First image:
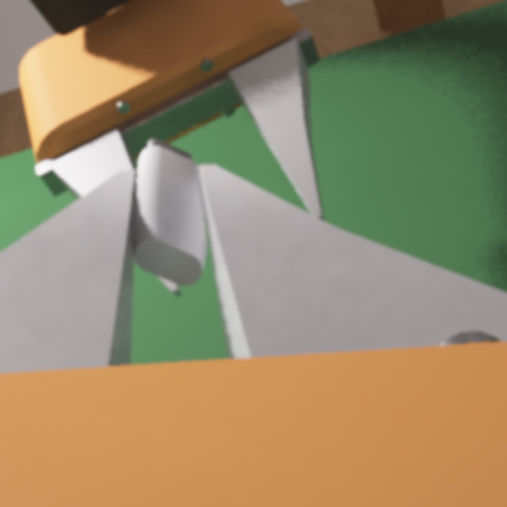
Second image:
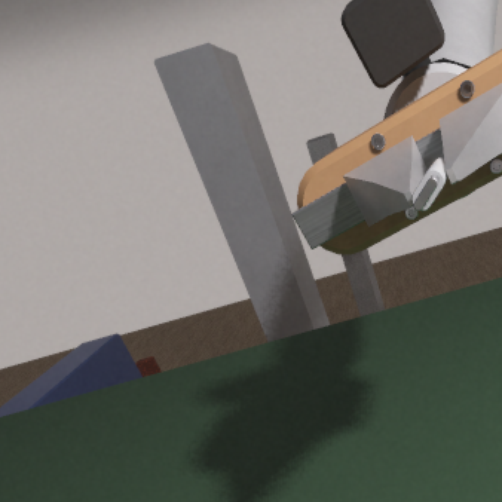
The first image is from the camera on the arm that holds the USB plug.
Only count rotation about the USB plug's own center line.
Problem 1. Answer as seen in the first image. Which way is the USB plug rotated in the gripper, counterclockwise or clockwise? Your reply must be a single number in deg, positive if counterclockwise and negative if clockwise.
-28
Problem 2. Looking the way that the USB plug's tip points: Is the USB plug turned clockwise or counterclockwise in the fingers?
Clockwise
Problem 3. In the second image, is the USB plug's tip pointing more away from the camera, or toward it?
Toward
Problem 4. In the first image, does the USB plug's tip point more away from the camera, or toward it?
Away
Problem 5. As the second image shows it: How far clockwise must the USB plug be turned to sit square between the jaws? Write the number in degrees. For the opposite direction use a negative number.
+28
